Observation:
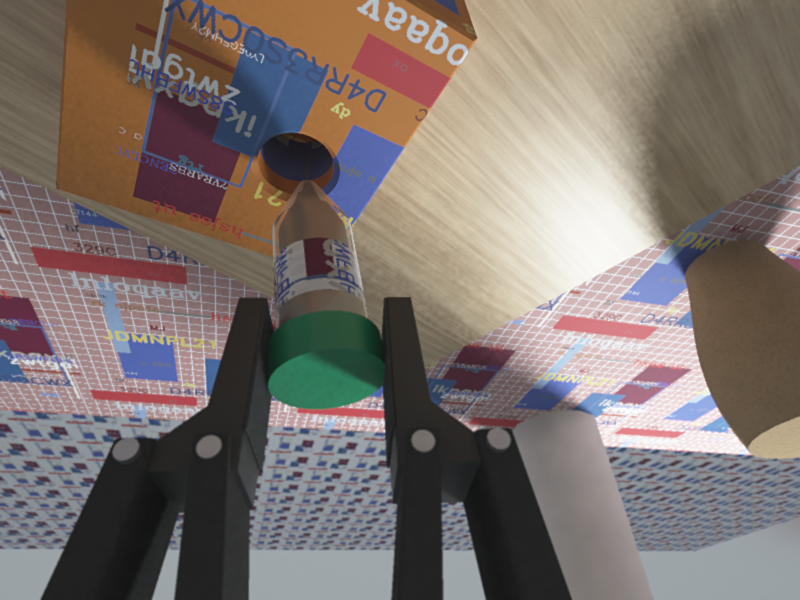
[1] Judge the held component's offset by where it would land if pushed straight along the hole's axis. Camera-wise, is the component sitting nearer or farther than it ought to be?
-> farther

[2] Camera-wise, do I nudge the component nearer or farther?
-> nearer

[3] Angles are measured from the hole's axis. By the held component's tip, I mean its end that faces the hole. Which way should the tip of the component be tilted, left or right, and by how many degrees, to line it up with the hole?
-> Right, 7 degrees

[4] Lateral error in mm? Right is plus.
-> 4 mm

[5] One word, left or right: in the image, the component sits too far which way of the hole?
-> right
